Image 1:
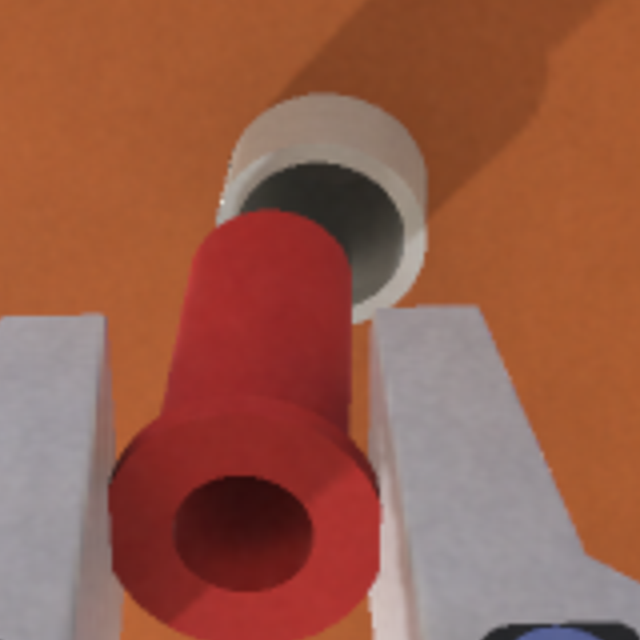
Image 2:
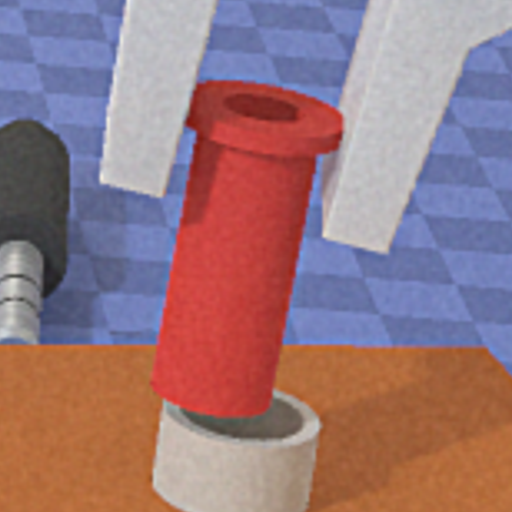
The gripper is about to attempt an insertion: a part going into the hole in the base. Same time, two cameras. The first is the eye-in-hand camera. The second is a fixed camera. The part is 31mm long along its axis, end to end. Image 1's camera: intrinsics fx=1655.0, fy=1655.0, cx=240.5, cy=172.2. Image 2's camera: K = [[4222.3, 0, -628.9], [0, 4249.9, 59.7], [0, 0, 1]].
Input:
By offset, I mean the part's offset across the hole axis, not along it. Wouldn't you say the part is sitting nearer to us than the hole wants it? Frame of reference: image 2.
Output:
Yes
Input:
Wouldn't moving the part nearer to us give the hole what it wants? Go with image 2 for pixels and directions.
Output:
No
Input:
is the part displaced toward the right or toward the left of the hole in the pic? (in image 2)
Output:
toward the left
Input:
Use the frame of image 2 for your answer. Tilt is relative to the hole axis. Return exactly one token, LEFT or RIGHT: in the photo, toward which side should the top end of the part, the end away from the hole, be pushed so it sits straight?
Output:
LEFT
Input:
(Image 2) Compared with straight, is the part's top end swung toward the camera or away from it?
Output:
The top end is swung away from the camera.
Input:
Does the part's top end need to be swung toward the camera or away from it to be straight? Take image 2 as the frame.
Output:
The top end needs to be swung toward the camera.
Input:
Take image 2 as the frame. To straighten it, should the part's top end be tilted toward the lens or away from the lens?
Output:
Toward the lens, 2.7 degrees.
